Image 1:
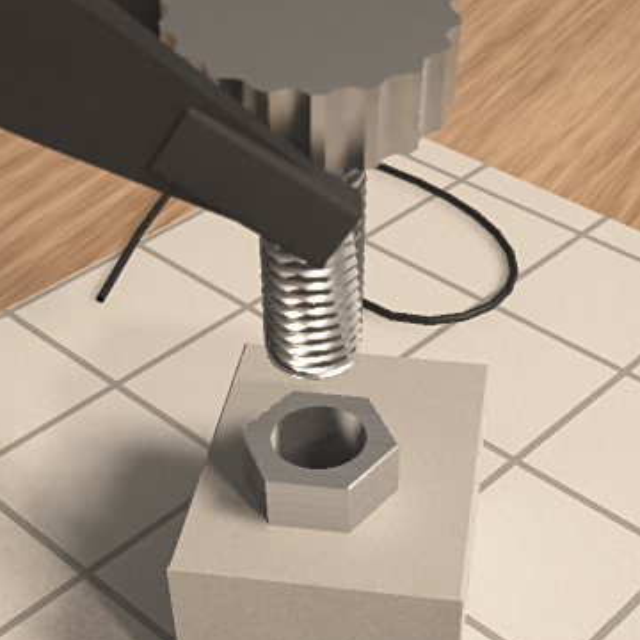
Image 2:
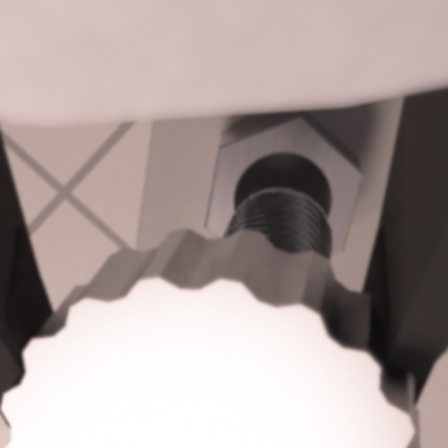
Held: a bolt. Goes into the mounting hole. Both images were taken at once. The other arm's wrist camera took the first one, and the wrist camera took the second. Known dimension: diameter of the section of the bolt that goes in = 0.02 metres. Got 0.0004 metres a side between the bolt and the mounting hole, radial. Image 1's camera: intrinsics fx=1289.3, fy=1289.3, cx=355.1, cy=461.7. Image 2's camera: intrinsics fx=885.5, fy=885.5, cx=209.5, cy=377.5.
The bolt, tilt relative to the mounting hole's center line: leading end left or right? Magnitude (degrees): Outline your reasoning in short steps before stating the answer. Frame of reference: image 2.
Leading end at x=280, y=237
50 mm back along its center line: x=237, y=367
If it were straight, that would be at x=283, y=363
The difference has a component of 46.1 px left
At about 7.35 px/mm, that's 46.1 / 7.35 = 6.3 mm
Its back end leans asin(6.3 / 50) = 7° that way, so its leading end points right
Final answer: right, 7°

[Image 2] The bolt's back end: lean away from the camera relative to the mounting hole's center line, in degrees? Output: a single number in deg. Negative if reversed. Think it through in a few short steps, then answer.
Leading end at x=280, y=237
50 mm back along its center line: x=237, y=367
If it were straight, that would be at x=283, y=363
The difference has a component of 3.4 px away from the camera
At about 6.49 px/mm, that's 3.4 / 6.49 = 0.5 mm
Its back end leans asin(0.5 / 50) = 1° that way, so its leading end points toward the camera
Final answer: 1

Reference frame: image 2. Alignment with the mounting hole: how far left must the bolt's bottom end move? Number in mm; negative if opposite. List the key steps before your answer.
Leading end at x=280, y=237, mounting hole at x=282, y=201
Gap along the axis ≈ 24.7 mm
Pushed straight in, it lands at x=278, y=197
Its miss has a component of 3.6 px left
Scale that way ≈ 4.79 px/mm
Offset = 3.6 / 4.79 = 0.8 mm
Final answer: -0.8

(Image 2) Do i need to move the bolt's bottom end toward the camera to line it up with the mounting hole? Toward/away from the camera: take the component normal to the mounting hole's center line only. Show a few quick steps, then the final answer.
Image 2: leading end at x=280, y=237, mounting hole at x=282, y=201
Image 1: leading end at x=312, y=348, mounting hole at x=319, y=437
Let g be the gap along the axis, d the offset away from image 2's camera, and s the offset to the right in image 2
s ≈ -0.8 mm
In image 2 it looks 6.6 mm out along the axis: 0.3 g + 0.95 d + 0.01 s = 6.6
In image 1 it looks 18.0 mm out along the axis: 0.75 g + 0.03 d + 0.66 s = 18.0
Solving: g = 24.7 mm, d = -0.9 mm
Final answer: no
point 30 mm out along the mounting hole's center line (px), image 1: x=315, y=324
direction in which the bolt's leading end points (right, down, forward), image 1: [-0.02, 0.65, 0.76]
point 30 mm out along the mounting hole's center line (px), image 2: x=284, y=251
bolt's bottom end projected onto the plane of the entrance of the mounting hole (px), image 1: x=315, y=439

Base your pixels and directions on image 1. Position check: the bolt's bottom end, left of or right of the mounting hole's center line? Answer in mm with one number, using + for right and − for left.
-0.7
